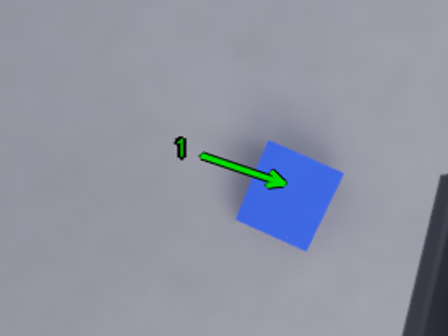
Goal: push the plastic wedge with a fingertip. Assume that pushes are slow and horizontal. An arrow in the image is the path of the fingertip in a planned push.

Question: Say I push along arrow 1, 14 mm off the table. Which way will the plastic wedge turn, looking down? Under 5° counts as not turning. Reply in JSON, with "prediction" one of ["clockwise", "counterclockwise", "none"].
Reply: {"prediction": "none"}
